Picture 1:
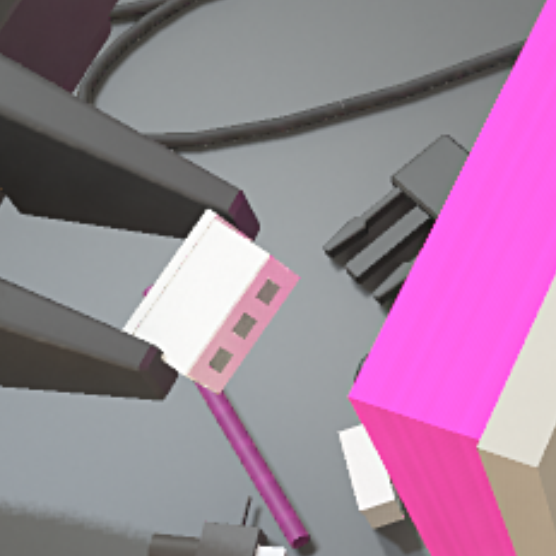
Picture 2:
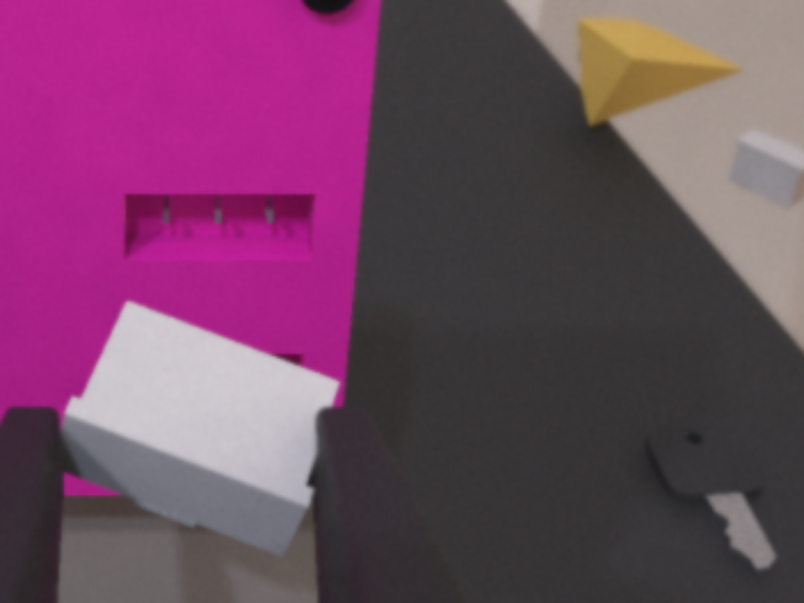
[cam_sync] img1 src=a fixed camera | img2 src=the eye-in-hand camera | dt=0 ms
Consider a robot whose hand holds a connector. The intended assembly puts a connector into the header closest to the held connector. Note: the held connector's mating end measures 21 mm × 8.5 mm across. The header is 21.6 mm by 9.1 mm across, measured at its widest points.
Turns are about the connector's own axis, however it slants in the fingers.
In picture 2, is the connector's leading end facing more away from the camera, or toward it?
Away
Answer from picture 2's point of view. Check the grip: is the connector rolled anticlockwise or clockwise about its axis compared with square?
Clockwise
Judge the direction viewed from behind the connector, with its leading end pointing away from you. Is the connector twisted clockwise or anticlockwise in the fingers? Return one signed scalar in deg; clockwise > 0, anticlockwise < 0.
12
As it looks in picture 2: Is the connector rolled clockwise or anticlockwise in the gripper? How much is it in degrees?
Clockwise, 12°
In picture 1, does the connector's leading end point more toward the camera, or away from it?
Toward
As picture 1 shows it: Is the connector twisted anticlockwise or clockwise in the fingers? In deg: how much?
Anticlockwise, 12°
